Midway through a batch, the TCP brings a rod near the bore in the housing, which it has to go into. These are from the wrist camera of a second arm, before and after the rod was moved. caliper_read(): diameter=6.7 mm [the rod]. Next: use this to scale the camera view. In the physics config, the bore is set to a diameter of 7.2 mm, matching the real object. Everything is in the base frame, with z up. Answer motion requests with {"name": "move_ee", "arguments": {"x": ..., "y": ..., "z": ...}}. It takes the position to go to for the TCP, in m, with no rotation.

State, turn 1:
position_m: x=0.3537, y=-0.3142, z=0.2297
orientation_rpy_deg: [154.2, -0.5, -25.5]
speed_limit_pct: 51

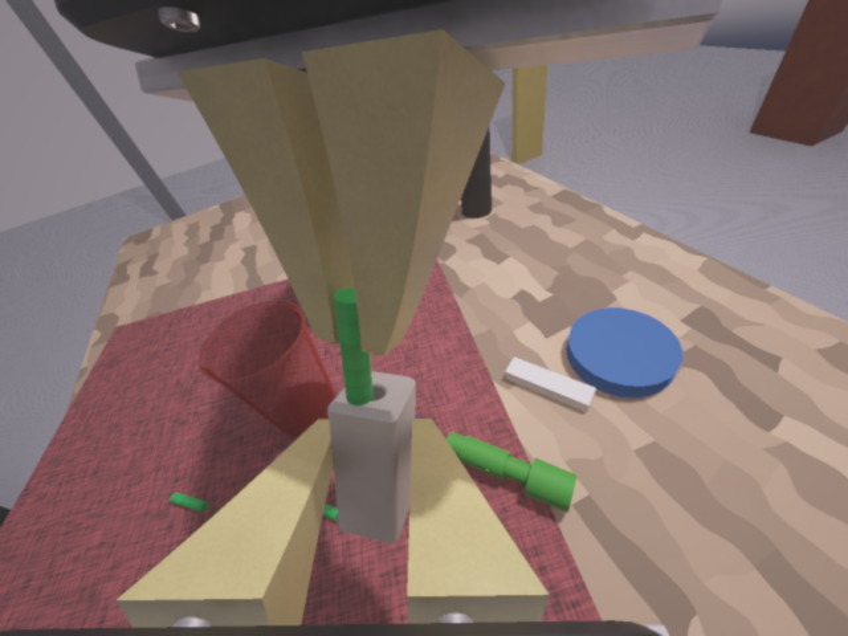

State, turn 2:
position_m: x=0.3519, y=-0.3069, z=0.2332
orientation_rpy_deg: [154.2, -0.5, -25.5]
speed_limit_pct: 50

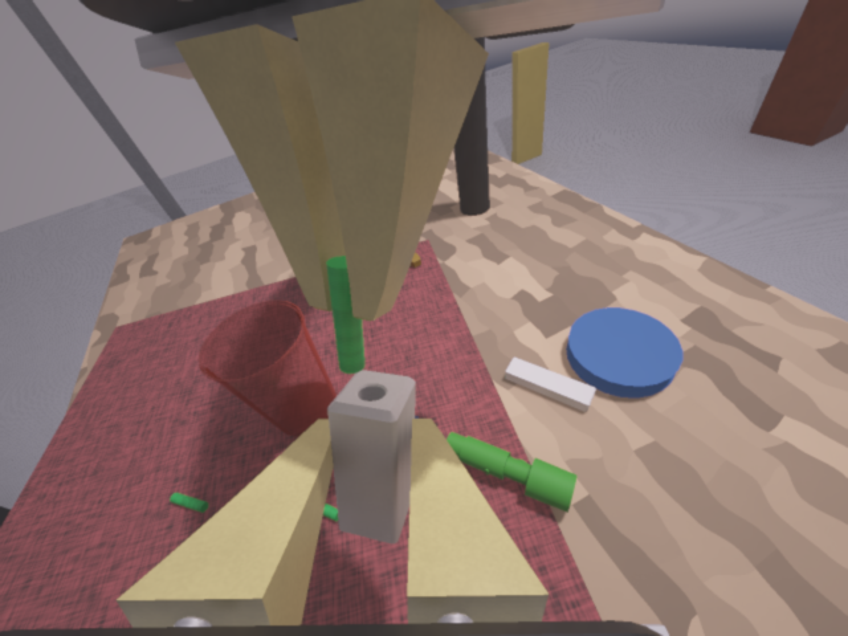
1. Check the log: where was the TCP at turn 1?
x=0.3537, y=-0.3142, z=0.2297

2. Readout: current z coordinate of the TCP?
0.2332 m
